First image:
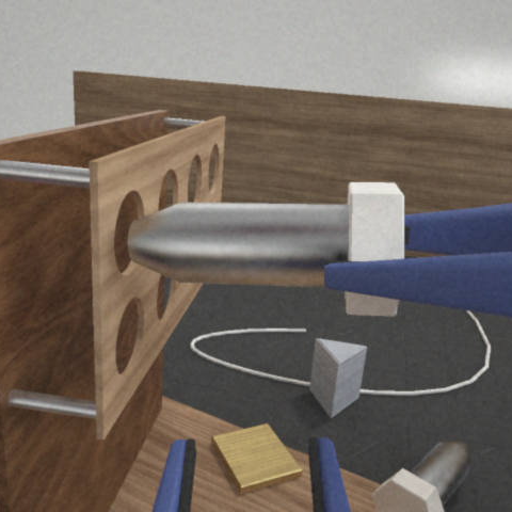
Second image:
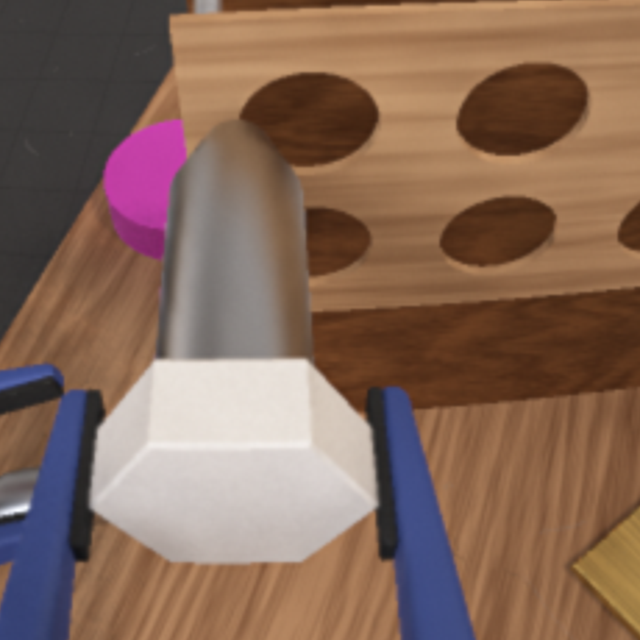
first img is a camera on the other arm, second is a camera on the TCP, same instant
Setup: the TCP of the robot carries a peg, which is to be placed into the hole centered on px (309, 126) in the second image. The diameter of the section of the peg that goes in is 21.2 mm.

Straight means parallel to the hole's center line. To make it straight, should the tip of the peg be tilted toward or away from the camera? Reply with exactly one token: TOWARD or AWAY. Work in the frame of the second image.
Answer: TOWARD

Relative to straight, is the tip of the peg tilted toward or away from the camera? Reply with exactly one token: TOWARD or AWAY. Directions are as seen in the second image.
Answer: AWAY

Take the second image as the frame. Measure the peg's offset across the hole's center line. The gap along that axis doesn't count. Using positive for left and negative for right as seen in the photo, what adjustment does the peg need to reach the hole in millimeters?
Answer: -12.6 mm

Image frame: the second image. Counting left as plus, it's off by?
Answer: 12.6 mm

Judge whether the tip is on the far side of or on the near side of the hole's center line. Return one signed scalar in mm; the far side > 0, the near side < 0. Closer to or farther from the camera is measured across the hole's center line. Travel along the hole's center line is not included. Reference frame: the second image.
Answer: -1.9

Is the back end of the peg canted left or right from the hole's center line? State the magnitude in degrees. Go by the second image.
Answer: 0 deg
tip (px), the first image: (135, 241)
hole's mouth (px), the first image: (130, 232)
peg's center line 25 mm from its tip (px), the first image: (227, 243)
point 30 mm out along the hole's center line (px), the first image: (231, 244)
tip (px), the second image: (236, 146)
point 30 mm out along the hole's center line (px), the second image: (319, 262)
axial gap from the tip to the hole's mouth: 6.1 mm
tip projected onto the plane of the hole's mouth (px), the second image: (236, 121)
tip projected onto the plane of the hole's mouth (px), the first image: (113, 238)

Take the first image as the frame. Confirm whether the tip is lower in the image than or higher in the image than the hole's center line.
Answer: lower

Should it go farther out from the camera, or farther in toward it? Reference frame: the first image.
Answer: Farther out from the camera, 12.5 mm.

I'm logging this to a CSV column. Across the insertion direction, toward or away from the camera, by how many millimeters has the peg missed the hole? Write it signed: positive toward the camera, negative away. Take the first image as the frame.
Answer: 12.5
